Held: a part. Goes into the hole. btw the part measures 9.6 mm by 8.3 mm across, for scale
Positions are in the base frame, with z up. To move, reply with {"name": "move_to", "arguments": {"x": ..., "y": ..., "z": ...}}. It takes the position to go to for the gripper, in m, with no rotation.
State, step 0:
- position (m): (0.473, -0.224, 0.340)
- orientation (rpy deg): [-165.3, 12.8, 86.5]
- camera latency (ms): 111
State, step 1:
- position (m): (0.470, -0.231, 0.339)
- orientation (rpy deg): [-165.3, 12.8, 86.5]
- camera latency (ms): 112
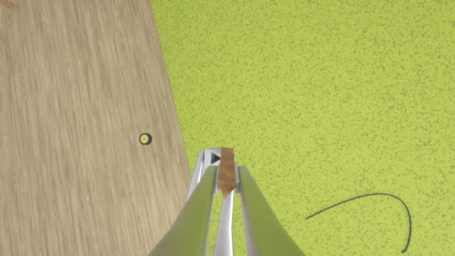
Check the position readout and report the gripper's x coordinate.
0.470
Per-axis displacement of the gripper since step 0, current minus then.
(-0.003, -0.007, -0.001)
